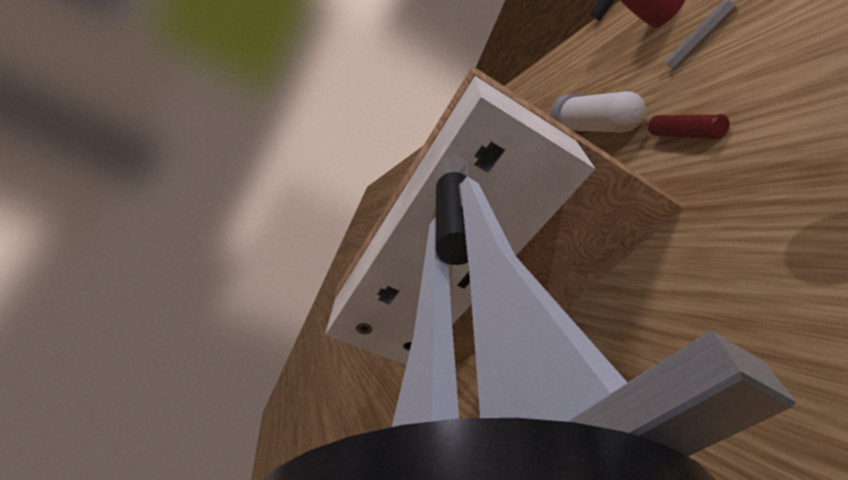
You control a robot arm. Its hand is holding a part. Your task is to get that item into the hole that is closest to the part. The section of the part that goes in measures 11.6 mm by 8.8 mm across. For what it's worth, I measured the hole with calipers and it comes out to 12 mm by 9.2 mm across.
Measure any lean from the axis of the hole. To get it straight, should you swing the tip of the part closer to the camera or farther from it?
farther
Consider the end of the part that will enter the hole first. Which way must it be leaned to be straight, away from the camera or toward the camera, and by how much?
Away from the camera, 3°
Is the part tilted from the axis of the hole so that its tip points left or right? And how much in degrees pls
1° right
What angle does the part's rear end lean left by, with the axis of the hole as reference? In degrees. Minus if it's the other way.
1
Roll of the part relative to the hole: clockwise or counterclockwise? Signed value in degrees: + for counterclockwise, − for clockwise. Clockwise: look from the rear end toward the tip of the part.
-2
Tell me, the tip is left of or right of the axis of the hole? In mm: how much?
16 mm left
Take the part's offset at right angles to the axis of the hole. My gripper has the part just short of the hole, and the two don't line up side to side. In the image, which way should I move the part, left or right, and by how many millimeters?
Right, 16 mm
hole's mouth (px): (489, 157)
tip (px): (452, 167)
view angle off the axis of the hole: 26°
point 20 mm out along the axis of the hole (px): (494, 179)
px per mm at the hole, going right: 2.4
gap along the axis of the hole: 7 mm
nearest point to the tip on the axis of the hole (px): (491, 164)
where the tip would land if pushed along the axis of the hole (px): (452, 160)
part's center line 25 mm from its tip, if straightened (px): (454, 198)
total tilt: 3°
